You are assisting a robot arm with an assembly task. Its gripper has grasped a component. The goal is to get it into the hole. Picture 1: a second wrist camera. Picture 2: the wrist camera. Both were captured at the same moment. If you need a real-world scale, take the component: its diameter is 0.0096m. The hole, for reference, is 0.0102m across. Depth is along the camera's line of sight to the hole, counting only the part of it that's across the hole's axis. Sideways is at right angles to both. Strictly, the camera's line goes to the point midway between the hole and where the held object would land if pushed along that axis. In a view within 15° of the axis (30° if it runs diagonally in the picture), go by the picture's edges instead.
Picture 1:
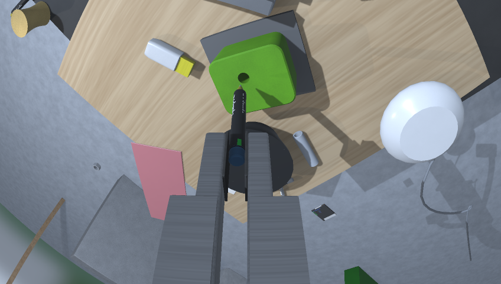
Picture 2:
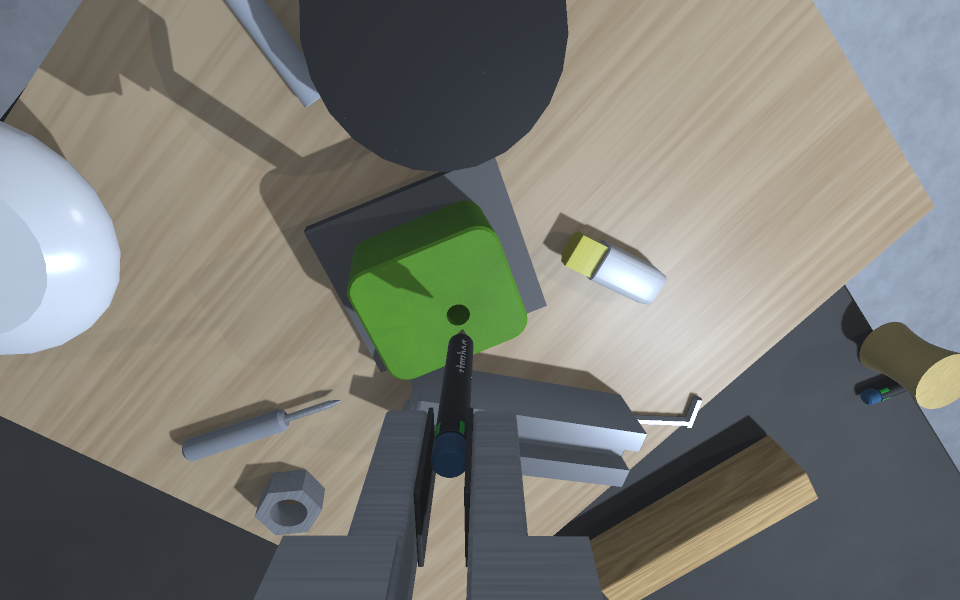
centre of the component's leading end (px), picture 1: (240, 85)
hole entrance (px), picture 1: (243, 78)
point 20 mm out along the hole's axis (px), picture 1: (239, 88)
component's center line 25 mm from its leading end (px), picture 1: (239, 102)
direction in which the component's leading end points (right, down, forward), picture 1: [0.00, -0.66, 0.75]
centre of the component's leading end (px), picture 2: (462, 330)
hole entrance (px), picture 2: (458, 315)
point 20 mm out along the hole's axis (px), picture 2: (464, 337)
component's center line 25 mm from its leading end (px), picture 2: (459, 358)
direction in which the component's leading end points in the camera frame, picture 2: [0.01, -0.35, 0.94]
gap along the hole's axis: 14 mm
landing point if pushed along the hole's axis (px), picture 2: (458, 314)
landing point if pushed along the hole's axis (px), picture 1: (243, 78)
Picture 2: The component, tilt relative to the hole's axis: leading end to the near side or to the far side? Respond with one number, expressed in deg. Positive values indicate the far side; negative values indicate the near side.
6
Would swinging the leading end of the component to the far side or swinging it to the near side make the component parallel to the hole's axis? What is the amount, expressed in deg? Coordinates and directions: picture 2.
near side, 6°
